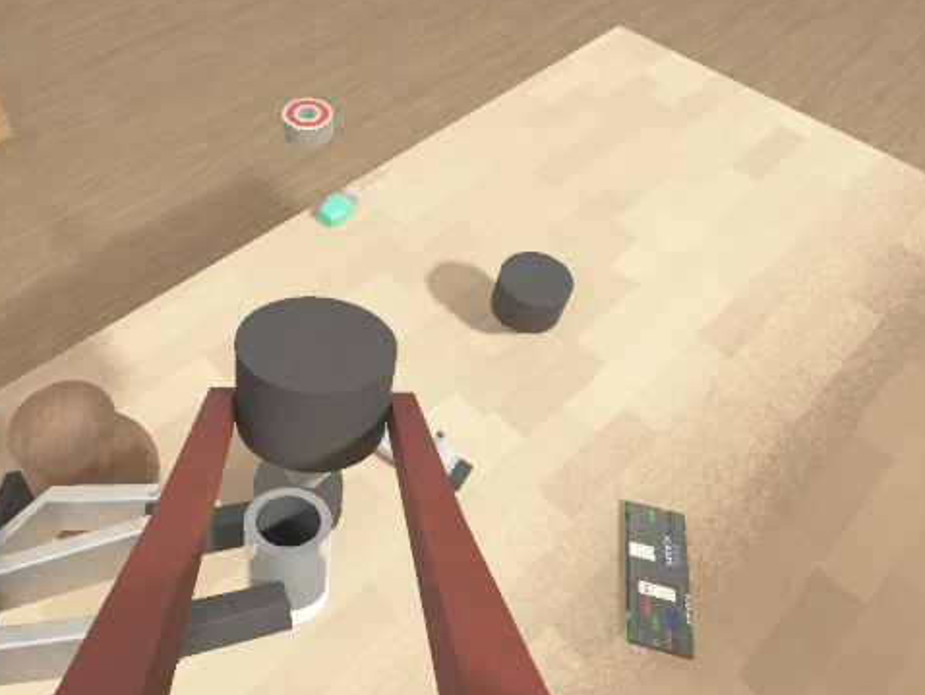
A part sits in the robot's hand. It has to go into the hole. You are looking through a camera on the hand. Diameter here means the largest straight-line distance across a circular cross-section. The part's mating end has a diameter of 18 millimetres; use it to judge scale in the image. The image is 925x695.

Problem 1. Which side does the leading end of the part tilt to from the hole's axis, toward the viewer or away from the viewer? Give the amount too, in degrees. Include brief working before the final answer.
If it were straight, the part would be seen about 45° from end-on
It's seen about 43° from end-on
Its back end leans 45 - 43 = 2° toward the viewer, so its leading end points away from the viewer
Final answer: Away, 2°
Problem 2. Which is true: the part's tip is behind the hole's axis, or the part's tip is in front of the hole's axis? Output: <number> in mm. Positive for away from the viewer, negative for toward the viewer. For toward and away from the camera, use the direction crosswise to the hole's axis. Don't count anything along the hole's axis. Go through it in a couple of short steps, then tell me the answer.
Leading end at (306, 476), hole at (288, 520)
Gap along the axis ≈ 12.8 mm
Pushed straight in, it lands at (305, 507)
Its miss has a component of 13.3 px away from the viewer
Scale that way ≈ 2.63 px/mm
Offset = 13.3 / 2.63 = 5.1 mm
Final answer: 5.1
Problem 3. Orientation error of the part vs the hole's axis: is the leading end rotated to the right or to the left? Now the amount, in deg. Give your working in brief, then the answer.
Leading end at (306, 476)
30 mm back along its center line: (312, 396)
If it were straight, that would be at (308, 393)
The difference has a component of 3.6 px to the right
At about 3.79 px/mm, that's 3.6 / 3.79 = 0.9 mm
Its back end leans asin(0.9 / 30) = 2° that way, so its leading end points to the left
Final answer: Left, 2°
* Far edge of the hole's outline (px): (289, 495)
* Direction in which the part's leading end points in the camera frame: [-0.06, 0.83, 0.56]
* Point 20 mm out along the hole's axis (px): (288, 470)
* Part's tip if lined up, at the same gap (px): (288, 488)
